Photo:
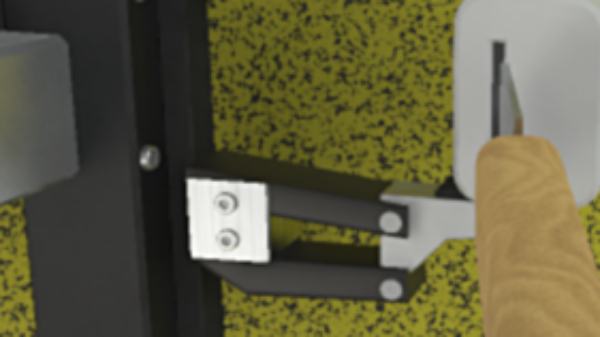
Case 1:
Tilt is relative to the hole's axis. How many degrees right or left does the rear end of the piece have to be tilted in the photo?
13° left.
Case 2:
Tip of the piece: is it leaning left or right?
Left.
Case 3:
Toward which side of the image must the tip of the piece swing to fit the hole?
Right
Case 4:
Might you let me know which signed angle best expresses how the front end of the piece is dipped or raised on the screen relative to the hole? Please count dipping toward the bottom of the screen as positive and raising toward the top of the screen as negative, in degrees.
-8°
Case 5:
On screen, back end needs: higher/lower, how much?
Higher, 8°
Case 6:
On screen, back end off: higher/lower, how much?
Lower, 8°
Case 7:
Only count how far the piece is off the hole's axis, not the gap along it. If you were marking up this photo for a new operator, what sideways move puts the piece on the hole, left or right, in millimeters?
Left, 2 mm
